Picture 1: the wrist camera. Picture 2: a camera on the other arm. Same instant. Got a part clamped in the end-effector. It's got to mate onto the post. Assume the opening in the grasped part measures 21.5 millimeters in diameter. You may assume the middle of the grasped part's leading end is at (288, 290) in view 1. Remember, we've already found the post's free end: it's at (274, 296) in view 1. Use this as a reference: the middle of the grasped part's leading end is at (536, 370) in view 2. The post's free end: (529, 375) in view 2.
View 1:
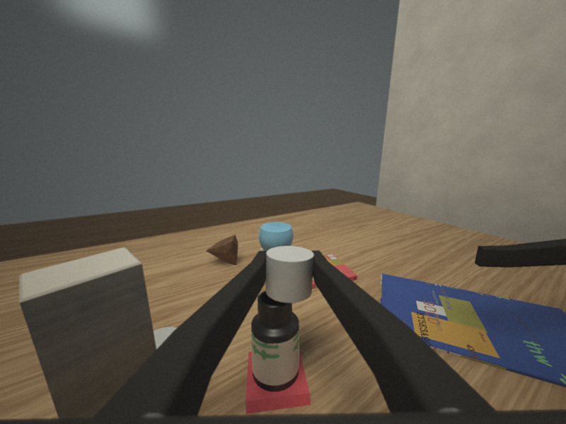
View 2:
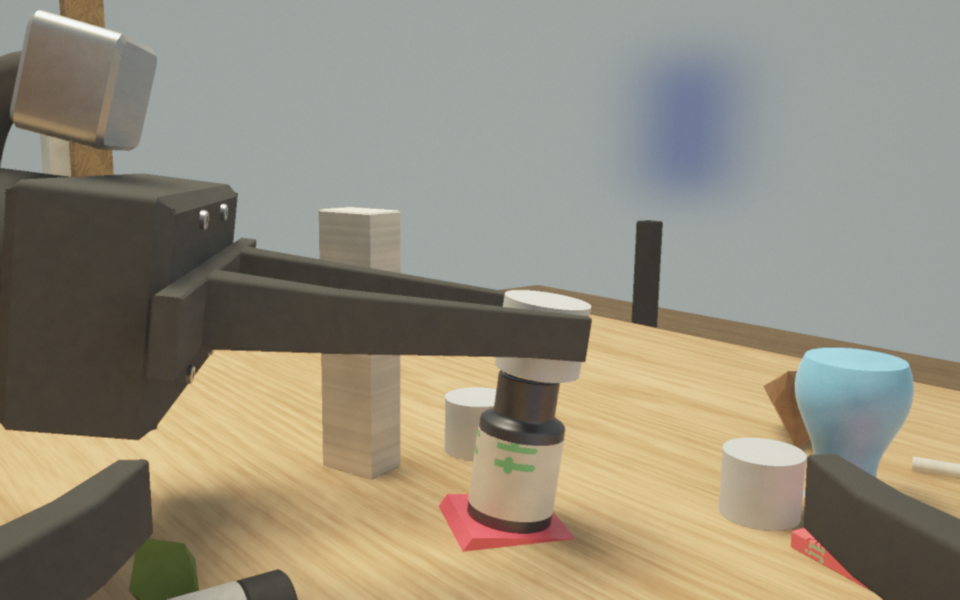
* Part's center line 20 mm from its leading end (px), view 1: (289, 257)
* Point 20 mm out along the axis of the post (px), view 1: (274, 263)
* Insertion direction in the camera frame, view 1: [0.00, 0.99, 0.14]
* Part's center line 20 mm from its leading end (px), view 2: (546, 307)
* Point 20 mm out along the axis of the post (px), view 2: (538, 314)
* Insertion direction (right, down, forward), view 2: [-0.13, 0.98, 0.14]
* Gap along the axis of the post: 4 mm
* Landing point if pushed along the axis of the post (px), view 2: (535, 381)
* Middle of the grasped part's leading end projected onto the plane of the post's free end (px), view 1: (288, 296)
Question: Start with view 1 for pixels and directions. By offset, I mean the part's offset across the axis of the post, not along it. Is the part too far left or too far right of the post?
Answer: right
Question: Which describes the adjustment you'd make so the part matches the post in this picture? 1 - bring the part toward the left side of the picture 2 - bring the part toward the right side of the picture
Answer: 1
